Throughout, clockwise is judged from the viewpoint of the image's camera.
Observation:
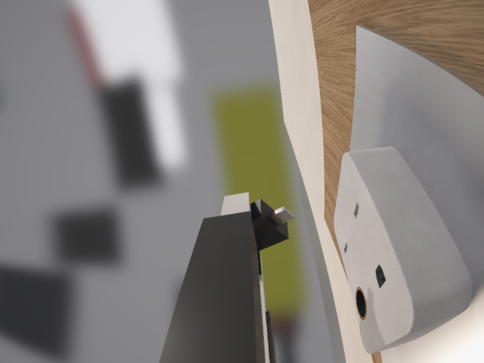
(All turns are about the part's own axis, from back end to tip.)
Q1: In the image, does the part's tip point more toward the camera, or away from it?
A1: toward

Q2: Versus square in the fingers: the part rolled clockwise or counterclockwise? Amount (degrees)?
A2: counterclockwise, 27.6°
